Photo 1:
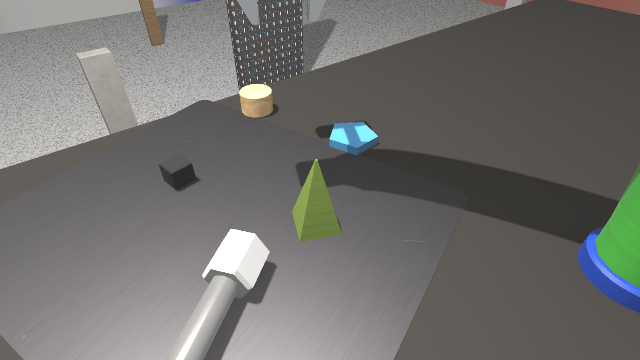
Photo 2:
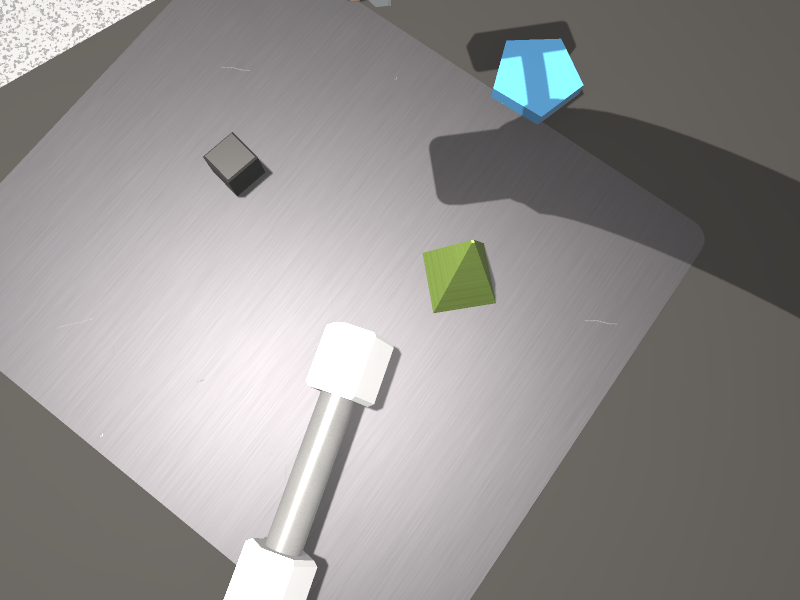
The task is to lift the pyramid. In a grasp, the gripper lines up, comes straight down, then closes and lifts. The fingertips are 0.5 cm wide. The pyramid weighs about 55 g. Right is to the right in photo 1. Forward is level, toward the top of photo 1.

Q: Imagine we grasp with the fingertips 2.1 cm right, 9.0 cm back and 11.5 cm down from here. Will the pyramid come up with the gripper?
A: Yes
